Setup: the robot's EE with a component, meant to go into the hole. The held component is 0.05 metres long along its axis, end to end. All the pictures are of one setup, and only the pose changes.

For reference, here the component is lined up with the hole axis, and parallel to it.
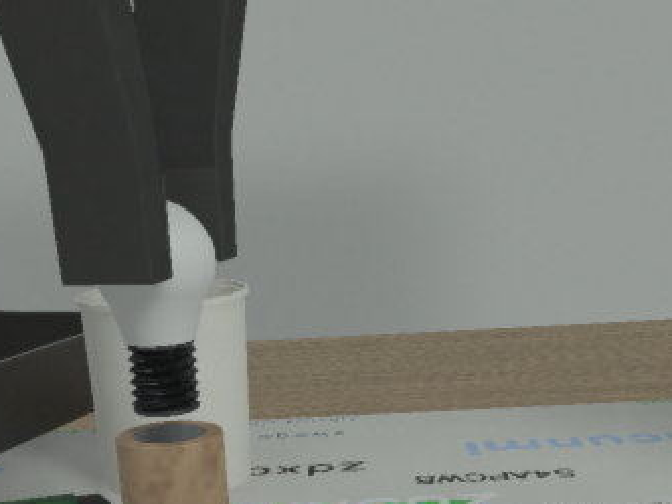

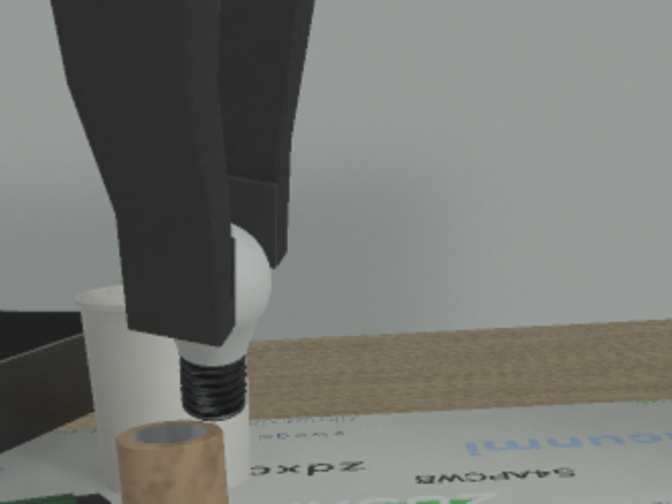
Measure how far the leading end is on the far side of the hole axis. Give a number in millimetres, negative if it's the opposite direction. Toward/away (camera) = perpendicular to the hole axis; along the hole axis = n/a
+15
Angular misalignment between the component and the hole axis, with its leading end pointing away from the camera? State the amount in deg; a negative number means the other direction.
+22
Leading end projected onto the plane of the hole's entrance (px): [214, 415]
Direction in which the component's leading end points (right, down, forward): [-0.02, 0.79, 0.62]

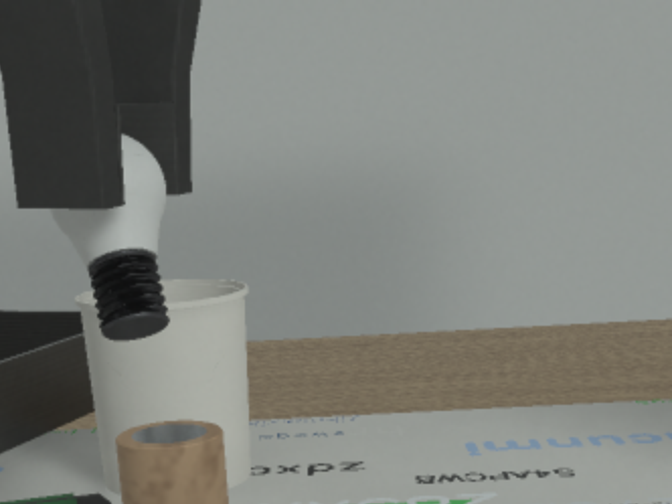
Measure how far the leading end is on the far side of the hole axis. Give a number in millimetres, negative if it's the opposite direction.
+1
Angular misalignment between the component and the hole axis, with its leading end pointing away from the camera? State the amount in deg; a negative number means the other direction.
-28
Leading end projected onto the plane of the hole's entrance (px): [146, 434]
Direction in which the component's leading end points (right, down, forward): [0.23, 0.96, -0.18]

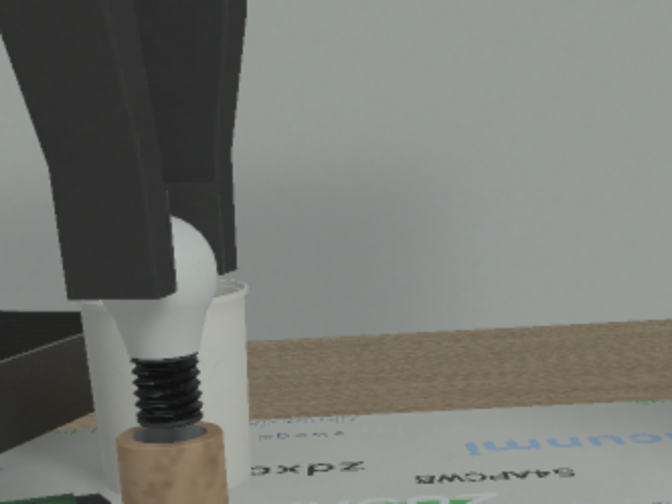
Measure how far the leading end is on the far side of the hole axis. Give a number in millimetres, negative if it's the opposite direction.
+3
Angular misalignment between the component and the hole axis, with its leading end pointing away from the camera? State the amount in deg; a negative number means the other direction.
0
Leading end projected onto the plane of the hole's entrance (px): [171, 430]
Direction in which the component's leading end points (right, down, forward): [0.06, 0.96, 0.29]

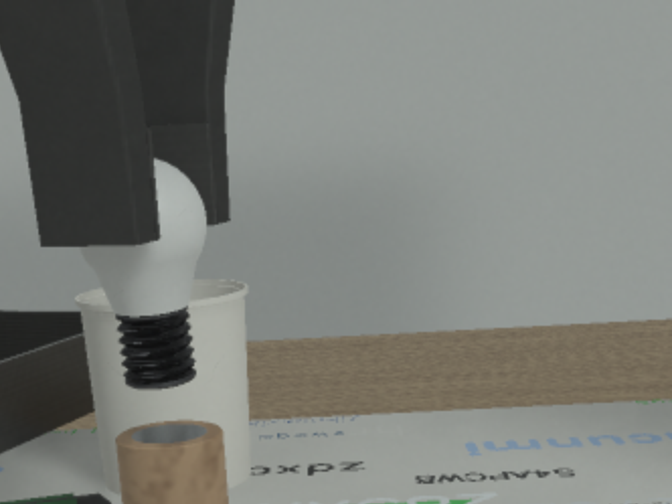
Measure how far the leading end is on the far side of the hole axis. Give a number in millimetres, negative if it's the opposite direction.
-14
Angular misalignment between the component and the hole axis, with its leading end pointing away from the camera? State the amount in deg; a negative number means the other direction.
+4
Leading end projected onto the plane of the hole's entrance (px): [167, 448]
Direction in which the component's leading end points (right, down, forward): [0.09, 0.93, 0.36]

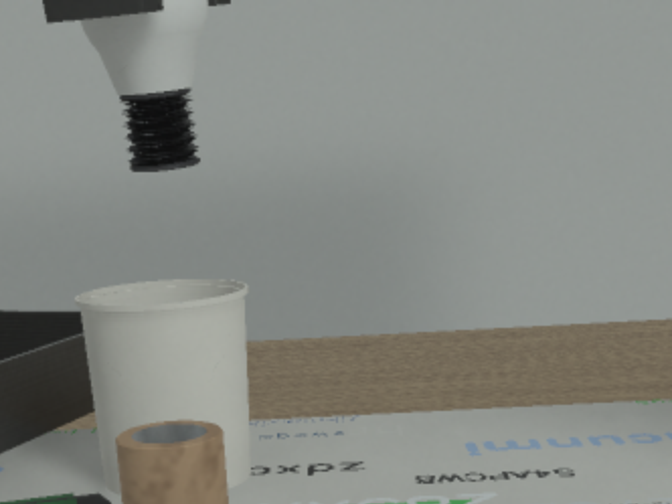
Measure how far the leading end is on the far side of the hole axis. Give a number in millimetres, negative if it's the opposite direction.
+4
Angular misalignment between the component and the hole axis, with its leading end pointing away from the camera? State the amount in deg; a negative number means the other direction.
+4
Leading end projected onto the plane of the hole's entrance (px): [188, 428]
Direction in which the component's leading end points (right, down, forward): [0.10, 0.93, 0.36]

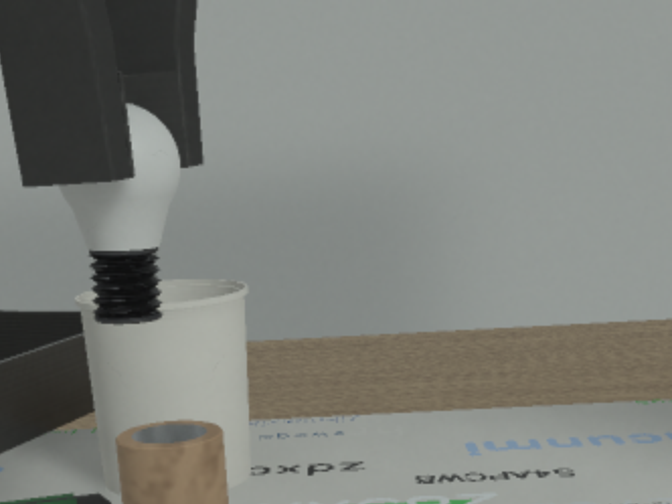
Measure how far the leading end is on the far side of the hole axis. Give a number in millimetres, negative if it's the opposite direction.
+4
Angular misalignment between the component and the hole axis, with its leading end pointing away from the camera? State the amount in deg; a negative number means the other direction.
0
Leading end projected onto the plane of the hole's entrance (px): [139, 431]
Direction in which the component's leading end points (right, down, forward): [0.03, 0.96, 0.28]
